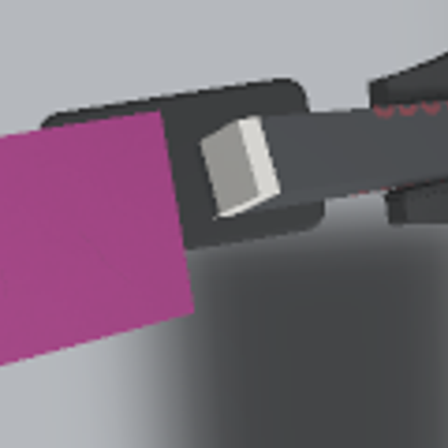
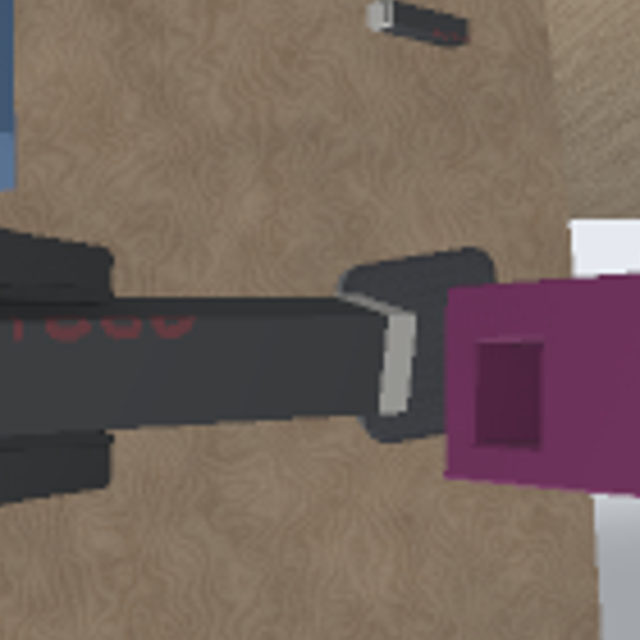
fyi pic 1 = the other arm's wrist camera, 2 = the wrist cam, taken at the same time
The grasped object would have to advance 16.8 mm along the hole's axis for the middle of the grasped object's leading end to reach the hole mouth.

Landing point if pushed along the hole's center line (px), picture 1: (113, 191)
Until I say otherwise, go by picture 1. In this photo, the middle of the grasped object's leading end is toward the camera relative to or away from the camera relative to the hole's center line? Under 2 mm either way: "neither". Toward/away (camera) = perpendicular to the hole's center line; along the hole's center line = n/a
neither
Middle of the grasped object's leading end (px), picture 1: (225, 169)
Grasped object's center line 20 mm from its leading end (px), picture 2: (203, 359)
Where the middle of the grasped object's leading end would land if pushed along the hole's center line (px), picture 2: (513, 355)
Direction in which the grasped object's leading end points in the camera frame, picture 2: [0.86, -0.01, 0.51]
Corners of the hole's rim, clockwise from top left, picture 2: (473, 342), (539, 340), (538, 446), (471, 442)
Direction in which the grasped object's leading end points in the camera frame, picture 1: [-0.86, 0.13, -0.49]
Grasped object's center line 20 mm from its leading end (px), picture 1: (340, 155)
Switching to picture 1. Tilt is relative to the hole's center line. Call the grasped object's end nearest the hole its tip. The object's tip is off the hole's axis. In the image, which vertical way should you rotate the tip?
Down
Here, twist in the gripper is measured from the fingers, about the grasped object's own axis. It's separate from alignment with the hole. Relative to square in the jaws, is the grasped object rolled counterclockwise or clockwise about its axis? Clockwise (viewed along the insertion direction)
Clockwise
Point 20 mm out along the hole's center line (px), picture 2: (348, 392)
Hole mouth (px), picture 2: (504, 393)
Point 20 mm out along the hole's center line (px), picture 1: (257, 196)
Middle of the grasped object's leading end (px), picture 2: (383, 352)
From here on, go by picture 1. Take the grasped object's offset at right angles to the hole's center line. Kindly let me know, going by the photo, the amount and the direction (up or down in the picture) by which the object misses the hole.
Up, 4 mm
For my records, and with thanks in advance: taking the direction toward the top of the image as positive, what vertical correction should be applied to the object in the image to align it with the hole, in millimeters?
-4 mm
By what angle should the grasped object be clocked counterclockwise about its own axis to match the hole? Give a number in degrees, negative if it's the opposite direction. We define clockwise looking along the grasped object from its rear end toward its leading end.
13
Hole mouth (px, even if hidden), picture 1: (125, 225)
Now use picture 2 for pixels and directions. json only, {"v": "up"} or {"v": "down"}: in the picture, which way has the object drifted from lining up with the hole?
{"v": "up"}
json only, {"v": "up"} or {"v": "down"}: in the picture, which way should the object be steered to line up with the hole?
{"v": "down"}
